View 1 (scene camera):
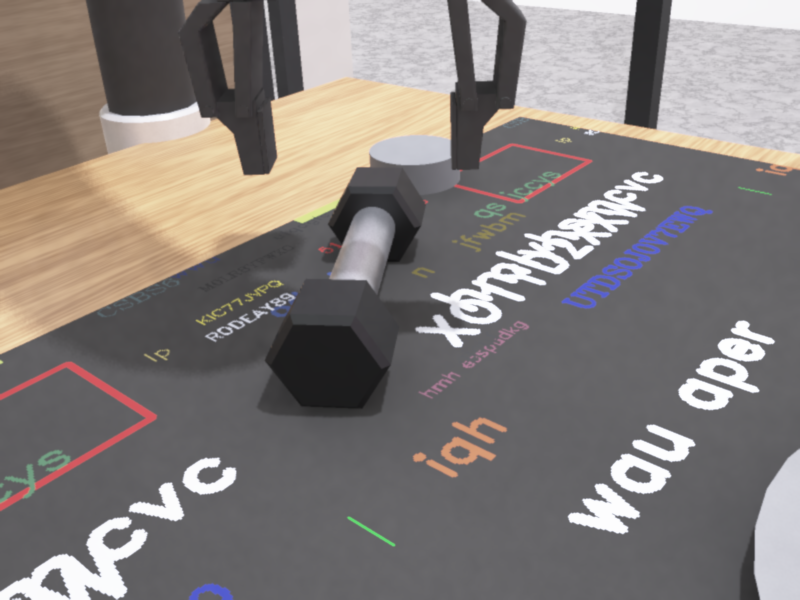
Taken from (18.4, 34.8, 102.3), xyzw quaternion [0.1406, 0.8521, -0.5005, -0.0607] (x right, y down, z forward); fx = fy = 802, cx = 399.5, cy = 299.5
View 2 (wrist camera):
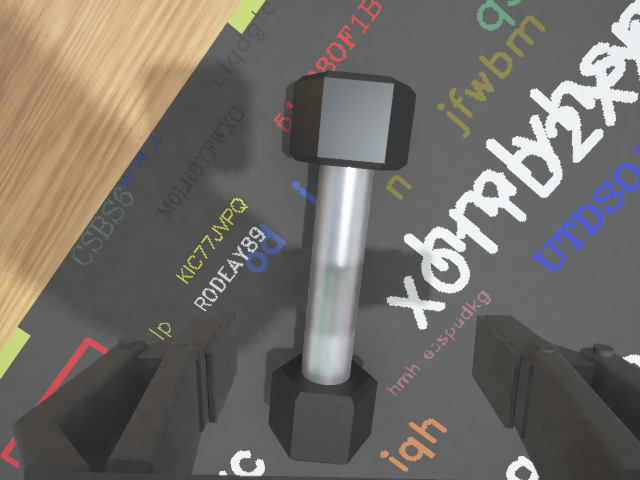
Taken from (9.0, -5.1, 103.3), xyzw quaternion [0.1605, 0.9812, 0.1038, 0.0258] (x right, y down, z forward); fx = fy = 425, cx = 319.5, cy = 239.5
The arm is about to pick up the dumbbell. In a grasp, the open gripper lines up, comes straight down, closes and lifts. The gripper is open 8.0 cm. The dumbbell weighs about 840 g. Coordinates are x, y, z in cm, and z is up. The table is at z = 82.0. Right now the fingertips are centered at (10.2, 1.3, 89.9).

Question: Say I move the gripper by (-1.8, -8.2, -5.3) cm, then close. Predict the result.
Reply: It slips out of the fingers as they lift.

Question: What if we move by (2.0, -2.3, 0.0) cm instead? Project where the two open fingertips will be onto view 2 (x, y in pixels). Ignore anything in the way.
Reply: (157, 297) and (398, 301)

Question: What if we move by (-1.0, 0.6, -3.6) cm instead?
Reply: (282, 309) and (472, 312)

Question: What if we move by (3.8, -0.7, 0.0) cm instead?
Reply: (127, 355) and (360, 358)

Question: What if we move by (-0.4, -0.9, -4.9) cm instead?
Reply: (260, 271) and (440, 274)
